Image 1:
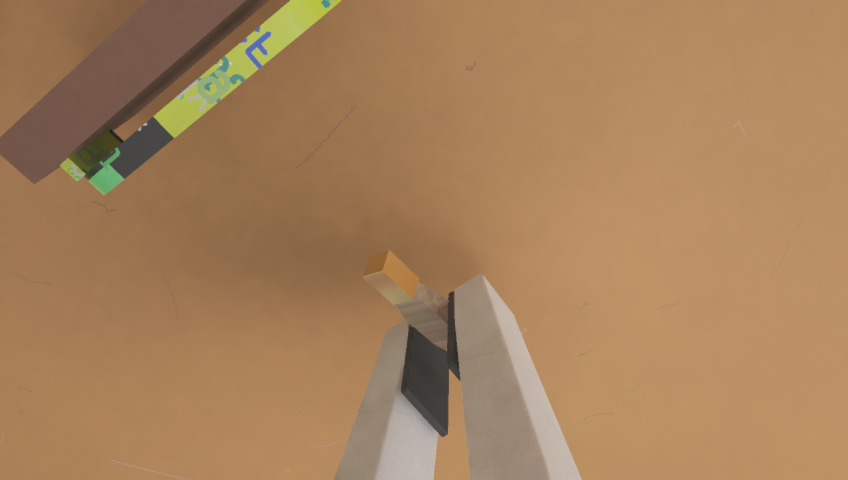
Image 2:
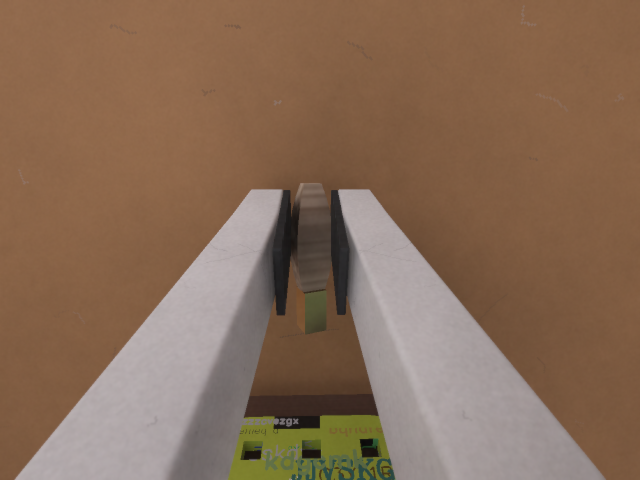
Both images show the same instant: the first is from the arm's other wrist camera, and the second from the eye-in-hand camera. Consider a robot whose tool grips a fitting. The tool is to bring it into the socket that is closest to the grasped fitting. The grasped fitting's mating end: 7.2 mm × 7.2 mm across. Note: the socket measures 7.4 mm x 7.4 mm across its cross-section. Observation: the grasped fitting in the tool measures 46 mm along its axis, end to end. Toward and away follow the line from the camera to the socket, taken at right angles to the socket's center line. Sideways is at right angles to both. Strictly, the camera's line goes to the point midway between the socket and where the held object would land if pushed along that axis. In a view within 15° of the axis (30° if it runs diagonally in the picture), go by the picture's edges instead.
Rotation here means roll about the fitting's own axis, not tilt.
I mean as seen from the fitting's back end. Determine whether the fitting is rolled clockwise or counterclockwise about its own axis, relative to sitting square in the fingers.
counterclockwise
